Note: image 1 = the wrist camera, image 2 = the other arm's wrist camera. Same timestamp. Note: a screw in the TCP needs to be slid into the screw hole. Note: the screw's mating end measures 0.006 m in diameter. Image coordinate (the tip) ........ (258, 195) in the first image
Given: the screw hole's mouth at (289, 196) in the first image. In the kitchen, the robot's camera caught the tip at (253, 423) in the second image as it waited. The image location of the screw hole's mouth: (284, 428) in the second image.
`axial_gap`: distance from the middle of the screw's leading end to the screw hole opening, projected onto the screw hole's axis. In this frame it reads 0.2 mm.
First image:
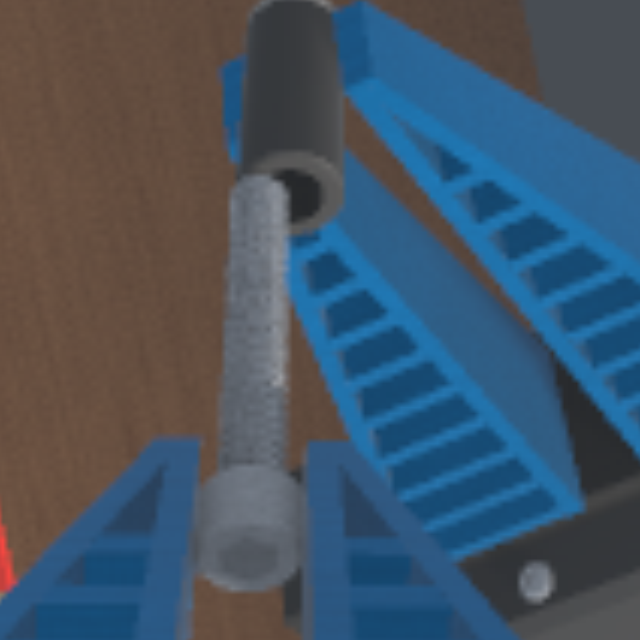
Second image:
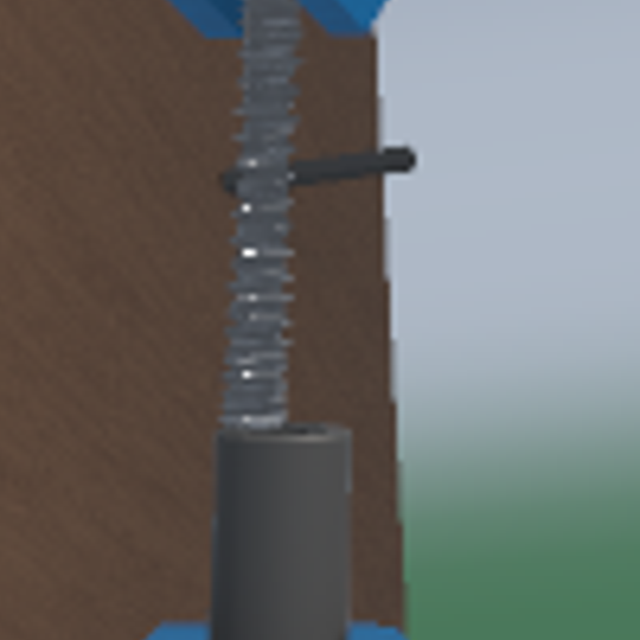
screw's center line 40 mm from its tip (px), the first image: (250, 520)
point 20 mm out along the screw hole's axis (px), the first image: (285, 340)
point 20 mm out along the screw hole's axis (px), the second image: (290, 191)
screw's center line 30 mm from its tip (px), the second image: (268, 74)
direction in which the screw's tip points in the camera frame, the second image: [-0.04, 0.99, -0.14]
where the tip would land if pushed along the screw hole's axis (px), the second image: (253, 425)
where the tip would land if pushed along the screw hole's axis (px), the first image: (258, 194)
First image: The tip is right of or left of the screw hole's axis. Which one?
left
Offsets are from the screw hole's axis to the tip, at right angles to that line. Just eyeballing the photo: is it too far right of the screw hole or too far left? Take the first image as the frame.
It's too far left.
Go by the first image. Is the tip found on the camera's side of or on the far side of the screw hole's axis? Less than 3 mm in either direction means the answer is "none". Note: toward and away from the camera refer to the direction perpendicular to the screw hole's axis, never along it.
none
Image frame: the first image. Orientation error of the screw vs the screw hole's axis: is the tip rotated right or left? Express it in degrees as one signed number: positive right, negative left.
-1
